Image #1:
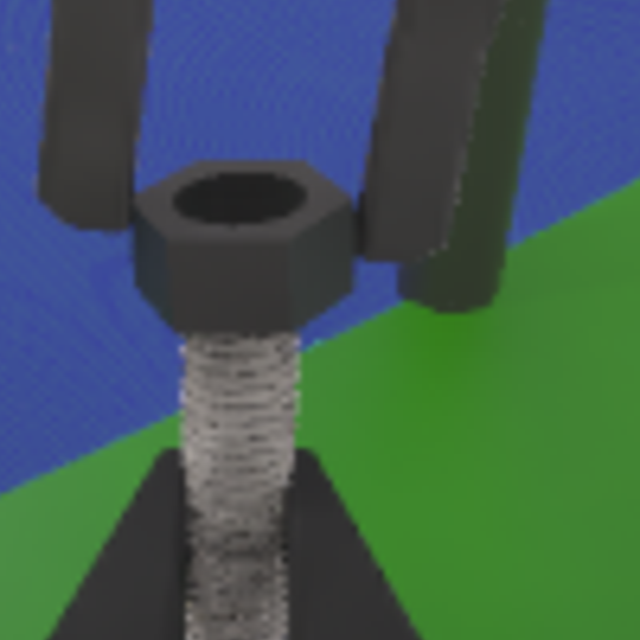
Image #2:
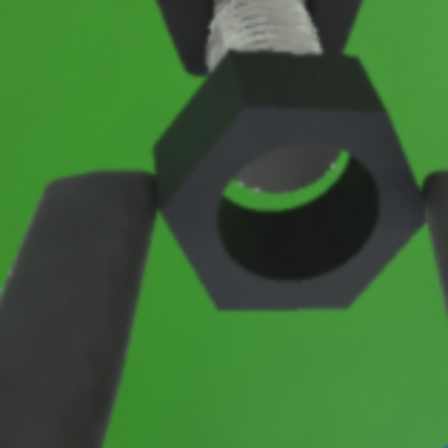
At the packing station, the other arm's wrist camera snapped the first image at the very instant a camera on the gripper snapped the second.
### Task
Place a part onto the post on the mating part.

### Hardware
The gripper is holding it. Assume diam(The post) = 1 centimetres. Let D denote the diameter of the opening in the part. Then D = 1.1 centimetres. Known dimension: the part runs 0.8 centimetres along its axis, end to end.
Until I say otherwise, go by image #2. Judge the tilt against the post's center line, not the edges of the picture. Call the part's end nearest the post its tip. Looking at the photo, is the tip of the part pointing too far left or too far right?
It's pointing too far left.

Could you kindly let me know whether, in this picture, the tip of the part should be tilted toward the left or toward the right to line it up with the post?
The tip should be tilted toward the right.

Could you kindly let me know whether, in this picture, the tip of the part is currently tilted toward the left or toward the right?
The tip is tilted toward the left.
